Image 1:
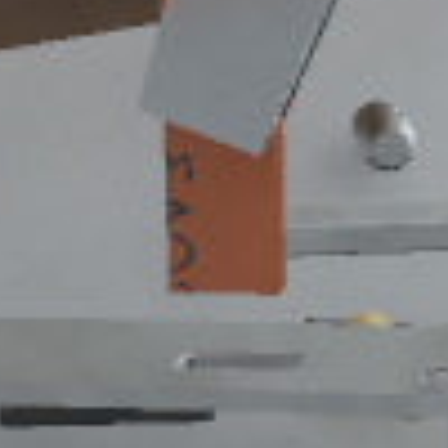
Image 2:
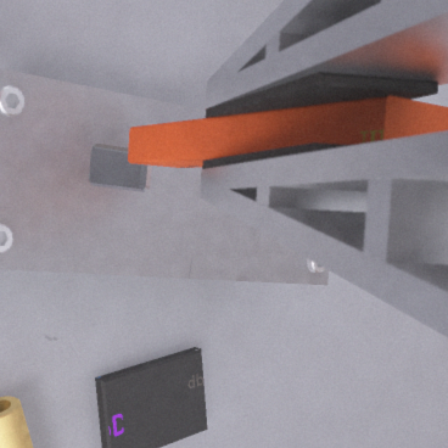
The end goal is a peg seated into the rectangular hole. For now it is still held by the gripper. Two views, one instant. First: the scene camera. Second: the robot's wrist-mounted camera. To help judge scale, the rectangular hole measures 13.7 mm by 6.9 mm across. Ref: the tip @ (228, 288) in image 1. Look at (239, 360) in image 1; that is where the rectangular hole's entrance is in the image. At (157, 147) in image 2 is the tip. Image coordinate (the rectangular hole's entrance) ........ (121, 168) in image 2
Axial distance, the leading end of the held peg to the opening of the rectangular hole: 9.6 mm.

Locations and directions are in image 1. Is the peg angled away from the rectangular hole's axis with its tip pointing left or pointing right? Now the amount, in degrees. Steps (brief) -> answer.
Tip at (228, 288)
10 mm back along its center line: (225, 205)
If it were straight, that would be at (225, 205)
The difference has a component of 0.0 px right
At about 8.49 px/mm, that's 0.0 / 8.49 = 0.0 mm
Its back end leans asin(0.0 / 10) = 0° that way
=> 0°
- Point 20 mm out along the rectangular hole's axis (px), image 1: (235, 197)
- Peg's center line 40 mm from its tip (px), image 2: (353, 132)
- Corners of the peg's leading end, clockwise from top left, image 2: (129, 126), (186, 133), (184, 168), (127, 163)
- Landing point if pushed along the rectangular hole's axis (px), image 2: (124, 150)
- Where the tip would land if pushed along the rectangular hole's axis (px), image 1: (230, 367)
